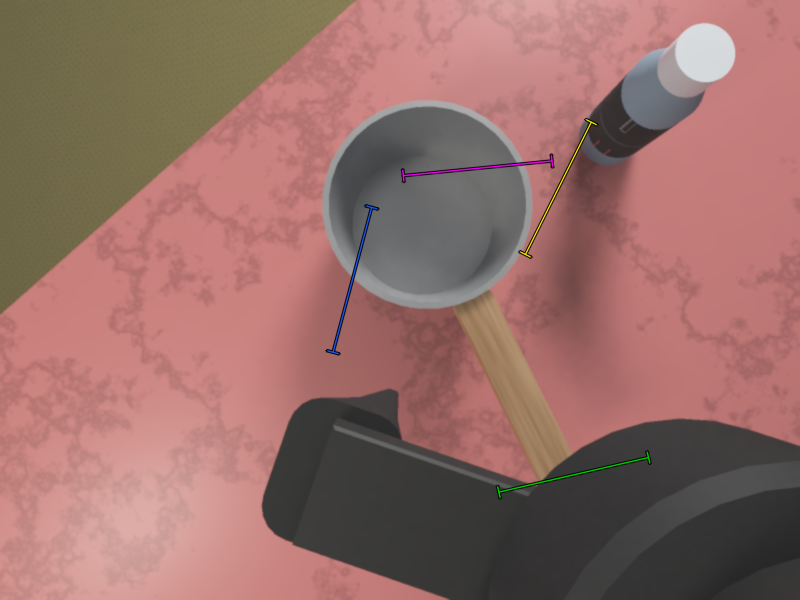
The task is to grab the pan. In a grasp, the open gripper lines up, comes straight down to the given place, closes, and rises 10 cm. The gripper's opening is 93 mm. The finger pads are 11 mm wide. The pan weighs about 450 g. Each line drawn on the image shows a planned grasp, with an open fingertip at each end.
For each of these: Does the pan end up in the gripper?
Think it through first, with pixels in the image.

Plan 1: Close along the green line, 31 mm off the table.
Open fingertips: [498, 492] and [648, 457]
Way in: clear.
The fingers overlap it by 29 mm from their tips.
They only catch its edge, so the first finger pushes it aside.
Answer: No
